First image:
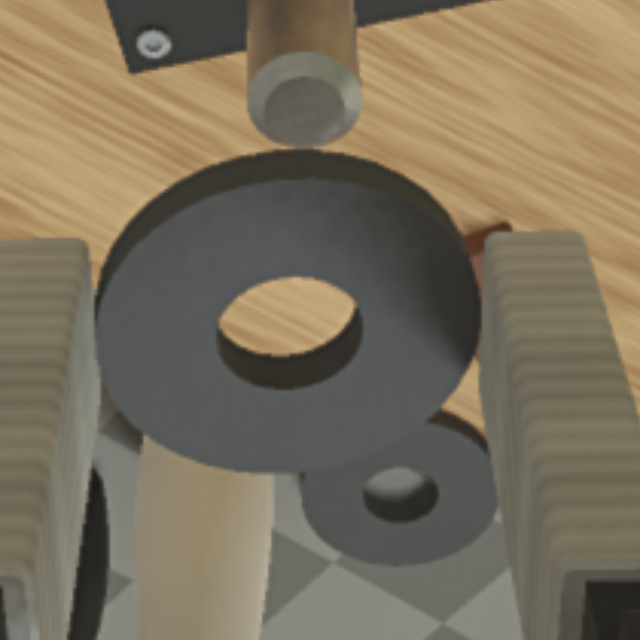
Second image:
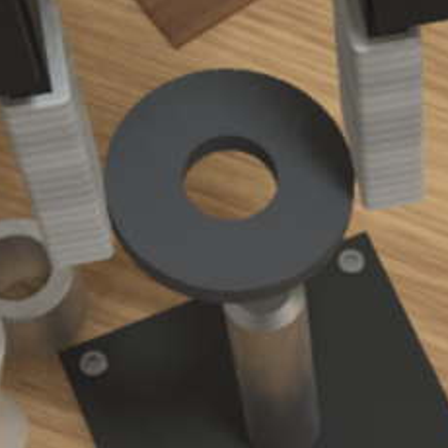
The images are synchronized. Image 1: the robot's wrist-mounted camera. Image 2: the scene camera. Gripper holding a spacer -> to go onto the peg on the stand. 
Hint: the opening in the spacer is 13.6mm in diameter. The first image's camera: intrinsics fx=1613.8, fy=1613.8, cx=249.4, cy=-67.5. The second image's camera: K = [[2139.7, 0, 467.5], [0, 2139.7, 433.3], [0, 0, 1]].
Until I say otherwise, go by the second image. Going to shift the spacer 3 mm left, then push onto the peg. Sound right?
No. That move goes the wrong way. Swing the spacer's rear end 5.1° left, pivoting on its leading end. Shift the spacer 3 mm right. Then slide it straight on.
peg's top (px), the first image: (304, 111)
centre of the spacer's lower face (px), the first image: (285, 300)
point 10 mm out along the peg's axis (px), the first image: (306, 163)
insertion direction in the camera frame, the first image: [0.01, -0.46, 0.89]
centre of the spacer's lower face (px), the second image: (229, 192)
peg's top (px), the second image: (262, 288)
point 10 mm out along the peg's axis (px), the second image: (258, 260)
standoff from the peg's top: 32 mm
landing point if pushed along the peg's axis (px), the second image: (246, 289)
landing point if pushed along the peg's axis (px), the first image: (281, 108)

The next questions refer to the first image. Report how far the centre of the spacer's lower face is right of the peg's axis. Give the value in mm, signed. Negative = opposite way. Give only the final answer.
-3
